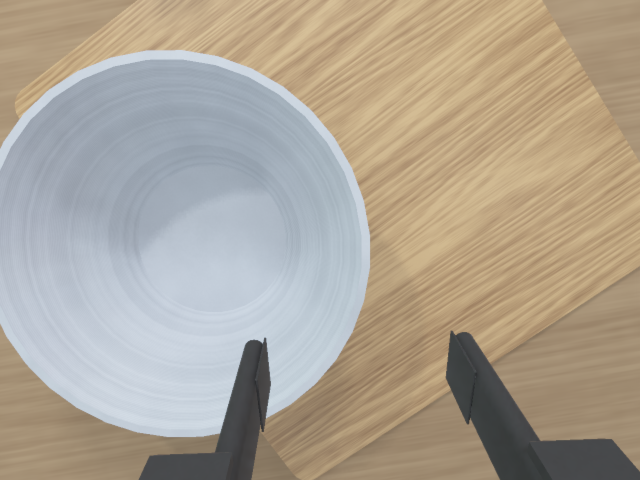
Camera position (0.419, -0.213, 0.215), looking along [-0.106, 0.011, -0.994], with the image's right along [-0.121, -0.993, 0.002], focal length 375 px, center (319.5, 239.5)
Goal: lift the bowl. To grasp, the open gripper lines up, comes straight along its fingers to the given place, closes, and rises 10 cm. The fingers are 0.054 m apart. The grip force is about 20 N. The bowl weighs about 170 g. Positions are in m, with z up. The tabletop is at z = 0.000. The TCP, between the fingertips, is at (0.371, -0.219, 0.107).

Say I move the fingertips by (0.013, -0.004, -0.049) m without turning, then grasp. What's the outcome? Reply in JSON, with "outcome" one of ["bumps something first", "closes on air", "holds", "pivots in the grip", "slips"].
{"outcome": "pivots in the grip"}

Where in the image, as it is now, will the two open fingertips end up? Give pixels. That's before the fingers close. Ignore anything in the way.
(288, 282) and (414, 278)

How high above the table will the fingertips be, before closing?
0.057 m

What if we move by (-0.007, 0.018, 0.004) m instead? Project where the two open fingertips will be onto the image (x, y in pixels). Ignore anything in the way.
(208, 398) and (391, 391)

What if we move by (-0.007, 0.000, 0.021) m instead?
(260, 423) and (479, 415)

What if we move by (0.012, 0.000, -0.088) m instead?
(287, 268) and (389, 264)
